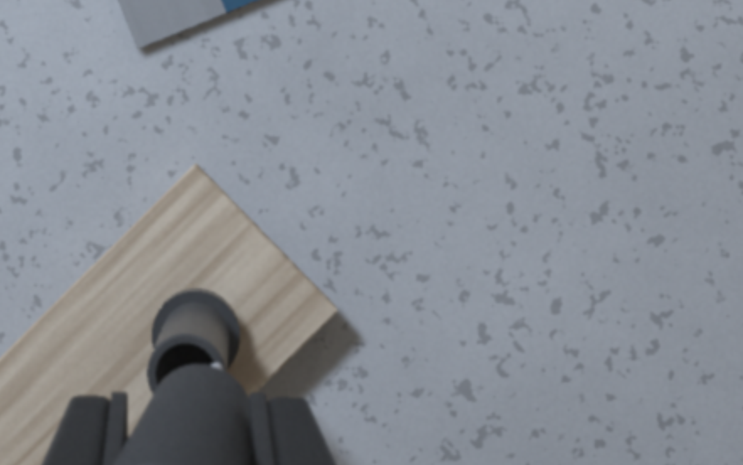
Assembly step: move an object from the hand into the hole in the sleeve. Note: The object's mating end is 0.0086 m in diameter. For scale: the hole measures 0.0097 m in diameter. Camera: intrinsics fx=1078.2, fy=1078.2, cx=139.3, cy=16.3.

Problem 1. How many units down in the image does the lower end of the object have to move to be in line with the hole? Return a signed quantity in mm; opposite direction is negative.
2
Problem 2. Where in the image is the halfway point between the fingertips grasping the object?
(188, 428)
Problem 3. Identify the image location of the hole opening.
(186, 374)
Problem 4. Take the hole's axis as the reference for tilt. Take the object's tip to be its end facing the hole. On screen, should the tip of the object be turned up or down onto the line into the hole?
up
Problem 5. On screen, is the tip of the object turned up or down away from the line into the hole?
down
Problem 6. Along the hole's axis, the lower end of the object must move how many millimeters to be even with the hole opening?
Hard to tell from nearly end-on: probably 3 to 22 mm. A side view would help.
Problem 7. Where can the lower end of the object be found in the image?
(216, 369)
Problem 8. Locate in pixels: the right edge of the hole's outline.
(217, 375)
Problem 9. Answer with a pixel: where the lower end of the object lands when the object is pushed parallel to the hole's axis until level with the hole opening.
(218, 359)
